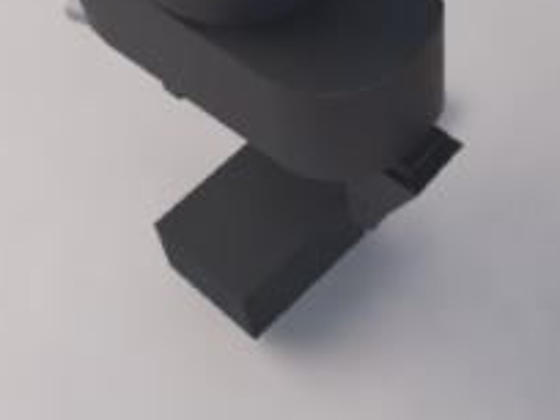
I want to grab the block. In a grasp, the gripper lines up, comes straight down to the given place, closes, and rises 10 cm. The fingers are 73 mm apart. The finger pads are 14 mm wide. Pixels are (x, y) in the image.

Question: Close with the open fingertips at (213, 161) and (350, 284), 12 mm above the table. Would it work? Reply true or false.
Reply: true
